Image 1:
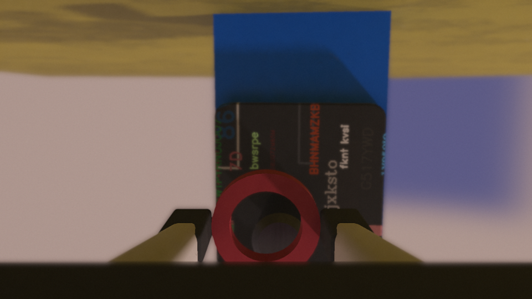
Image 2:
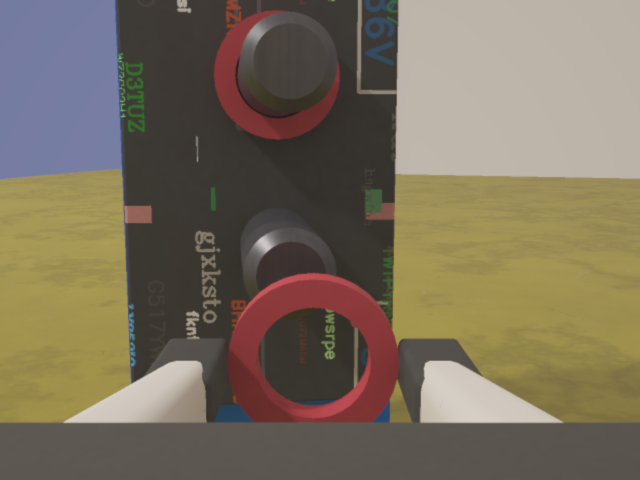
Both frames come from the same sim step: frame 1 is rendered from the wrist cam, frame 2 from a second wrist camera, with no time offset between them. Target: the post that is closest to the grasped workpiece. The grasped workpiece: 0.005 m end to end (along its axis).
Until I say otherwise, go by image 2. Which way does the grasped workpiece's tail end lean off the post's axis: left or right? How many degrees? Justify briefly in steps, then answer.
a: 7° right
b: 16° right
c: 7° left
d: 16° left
Leading end at [313, 353]
10 mm back along its center line: [313, 375]
If it were straight, that would be at [321, 375]
The difference has a component of 8.6 px left
At about 7.32 px/mm, that's 8.6 / 7.32 = 1.2 mm
Its tail end leans asin(1.2 / 10) = 7° that way, so its leading end points right
Answer: c

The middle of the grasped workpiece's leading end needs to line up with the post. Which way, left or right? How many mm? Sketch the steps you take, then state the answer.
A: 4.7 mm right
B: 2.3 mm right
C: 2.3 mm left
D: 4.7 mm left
Leading end at [313, 353], post at [291, 276]
Gap along the axis ≈ 11.0 mm
Pushed straight on, it lands at [305, 332]
Its miss has a component of 14.0 px right
Scale that way ≈ 6.09 px/mm
Offset = 14.0 / 6.09 = 2.3 mm
Answer: C

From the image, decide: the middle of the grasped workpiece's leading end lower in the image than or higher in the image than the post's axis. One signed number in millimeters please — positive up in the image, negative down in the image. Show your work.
Leading end at [313, 353], post at [291, 276]
Gap along the axis ≈ 11.0 mm
Pushed straight on, it lands at [305, 332]
Its miss has a component of 56.9 px down in the image
Scale that way ≈ 5.96 px/mm
Offset = 56.9 / 5.96 = 9.5 mm
Answer: -9.5
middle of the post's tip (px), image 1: [279, 243]
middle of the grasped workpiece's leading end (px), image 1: [265, 220]
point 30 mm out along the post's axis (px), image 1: [266, 296]
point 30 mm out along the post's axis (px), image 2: [312, 326]
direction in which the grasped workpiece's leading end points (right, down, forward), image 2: [0.00, -0.15, 0.99]
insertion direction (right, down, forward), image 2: [-0.12, -0.16, 0.98]
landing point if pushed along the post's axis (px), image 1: [270, 207]

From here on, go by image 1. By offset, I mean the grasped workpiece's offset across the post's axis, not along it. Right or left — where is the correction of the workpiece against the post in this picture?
Right

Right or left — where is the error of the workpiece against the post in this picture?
Left

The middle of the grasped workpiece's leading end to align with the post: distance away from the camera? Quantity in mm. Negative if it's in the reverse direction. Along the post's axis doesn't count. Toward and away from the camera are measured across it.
8.5

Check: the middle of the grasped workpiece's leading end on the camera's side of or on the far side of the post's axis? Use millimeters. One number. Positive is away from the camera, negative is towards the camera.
-8.5
